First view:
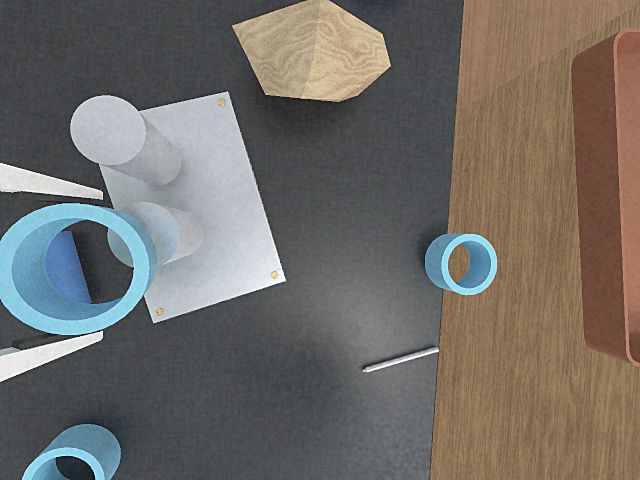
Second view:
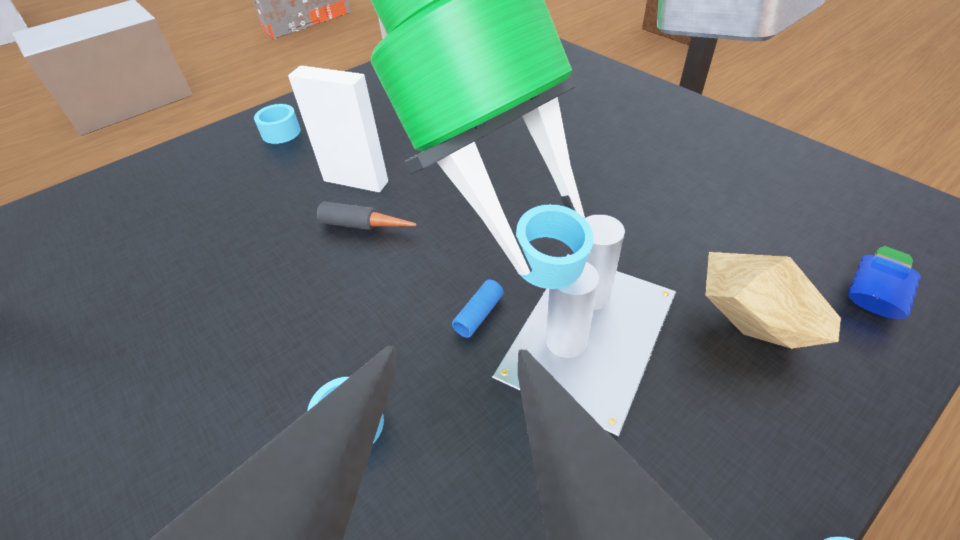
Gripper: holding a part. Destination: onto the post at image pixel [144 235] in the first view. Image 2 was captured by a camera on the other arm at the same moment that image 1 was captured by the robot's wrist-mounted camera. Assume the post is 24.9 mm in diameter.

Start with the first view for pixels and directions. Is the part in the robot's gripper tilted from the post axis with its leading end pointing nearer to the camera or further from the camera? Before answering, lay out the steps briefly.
If it were straight, the part would be seen about 24° from end-on
It's seen about 15° from end-on
Its tail end leans 24 - 15 = 9° nearer to the camera, so its leading end points further from the camera
Answer: further
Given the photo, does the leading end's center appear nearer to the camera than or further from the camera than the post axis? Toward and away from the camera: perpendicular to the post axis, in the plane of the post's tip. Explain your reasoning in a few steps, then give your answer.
The first view: leading end at x=97, y=261, post at x=144, y=235
The second view: leading end at x=548, y=258, post at x=574, y=276
Let g be the gap along the axis, d the offset away from the first view's camera, and s the offset downward in the first view
s ≈ 6.7 mm
In the first view it looks 14.5 mm out along the axis: 0.3 g + 0.95 d - 0.08 s = 14.5
In the second view it looks 7.1 mm out along the axis: 0.67 g + 0.32 d - 0.67 s = 7.1
Solving: g = 11.5 mm, d = 12.2 mm
Answer: further
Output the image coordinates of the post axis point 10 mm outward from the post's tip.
x=134, y=236
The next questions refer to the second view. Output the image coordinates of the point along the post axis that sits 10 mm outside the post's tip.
x=576, y=263
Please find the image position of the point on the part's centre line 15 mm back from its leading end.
x=553, y=240
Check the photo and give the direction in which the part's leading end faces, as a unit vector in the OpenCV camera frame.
[-0.05, 0.58, 0.81]
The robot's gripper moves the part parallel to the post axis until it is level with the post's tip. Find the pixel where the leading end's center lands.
x=547, y=274
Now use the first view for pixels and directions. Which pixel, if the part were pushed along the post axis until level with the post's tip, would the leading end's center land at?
x=111, y=258
